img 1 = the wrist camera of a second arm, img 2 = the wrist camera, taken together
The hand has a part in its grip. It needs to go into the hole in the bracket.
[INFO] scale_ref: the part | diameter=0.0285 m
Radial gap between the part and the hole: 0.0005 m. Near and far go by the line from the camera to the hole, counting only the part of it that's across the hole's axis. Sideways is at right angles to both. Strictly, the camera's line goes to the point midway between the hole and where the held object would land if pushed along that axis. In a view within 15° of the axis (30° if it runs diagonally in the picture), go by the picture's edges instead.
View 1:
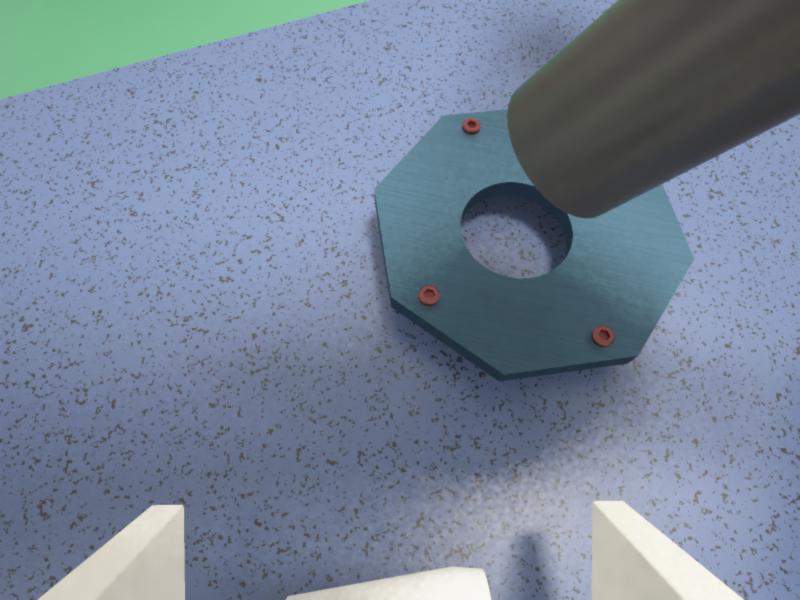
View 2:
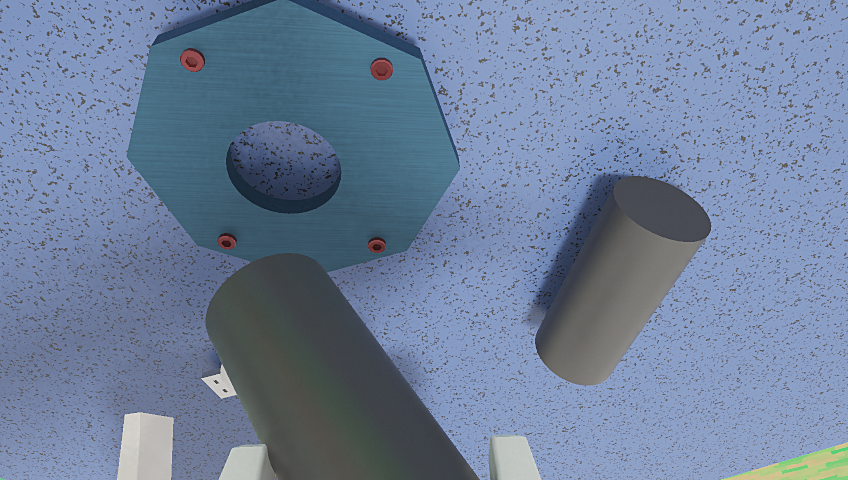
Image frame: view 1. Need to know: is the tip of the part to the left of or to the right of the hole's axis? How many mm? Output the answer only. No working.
2.8 mm right

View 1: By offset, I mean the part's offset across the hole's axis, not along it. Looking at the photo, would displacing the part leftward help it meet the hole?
Yes

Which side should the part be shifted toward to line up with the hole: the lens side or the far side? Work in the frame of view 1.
the far side

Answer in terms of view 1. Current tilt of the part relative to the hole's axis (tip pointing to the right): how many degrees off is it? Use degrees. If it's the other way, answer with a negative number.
-28.8

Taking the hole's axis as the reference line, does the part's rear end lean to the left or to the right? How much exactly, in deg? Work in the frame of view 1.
28.8° right

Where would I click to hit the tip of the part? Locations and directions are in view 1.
(564, 148)

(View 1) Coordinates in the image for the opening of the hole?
(516, 228)

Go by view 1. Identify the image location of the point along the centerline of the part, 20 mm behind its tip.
(661, 83)

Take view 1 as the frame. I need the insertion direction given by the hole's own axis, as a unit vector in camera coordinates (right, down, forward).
[-0.02, 0.42, 0.91]

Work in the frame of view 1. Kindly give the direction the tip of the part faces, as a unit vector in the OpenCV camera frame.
[-0.52, 0.29, 0.81]

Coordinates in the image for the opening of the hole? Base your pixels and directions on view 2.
(284, 170)

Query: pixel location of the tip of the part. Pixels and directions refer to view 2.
(270, 305)

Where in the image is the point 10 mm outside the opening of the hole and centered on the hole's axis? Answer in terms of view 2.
(279, 193)

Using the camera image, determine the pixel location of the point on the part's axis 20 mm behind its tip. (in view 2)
(308, 368)

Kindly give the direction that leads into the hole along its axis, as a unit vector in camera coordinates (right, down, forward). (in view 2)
[-0.04, -0.67, 0.74]

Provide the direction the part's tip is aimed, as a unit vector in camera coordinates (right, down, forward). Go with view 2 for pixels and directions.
[-0.54, -0.56, 0.64]

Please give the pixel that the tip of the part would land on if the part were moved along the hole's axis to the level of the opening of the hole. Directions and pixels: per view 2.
(292, 193)

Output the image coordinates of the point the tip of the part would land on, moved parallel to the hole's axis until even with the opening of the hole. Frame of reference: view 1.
(517, 254)

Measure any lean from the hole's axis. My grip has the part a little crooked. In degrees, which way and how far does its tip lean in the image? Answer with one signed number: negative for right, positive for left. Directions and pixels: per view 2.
28.4°

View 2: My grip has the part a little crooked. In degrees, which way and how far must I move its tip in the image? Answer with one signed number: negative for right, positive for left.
-28.4°

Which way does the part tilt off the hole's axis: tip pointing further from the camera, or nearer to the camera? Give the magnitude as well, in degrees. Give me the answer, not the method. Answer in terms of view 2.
10.6° further

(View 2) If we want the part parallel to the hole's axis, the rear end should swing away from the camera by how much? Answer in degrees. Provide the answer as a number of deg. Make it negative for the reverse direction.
10.6
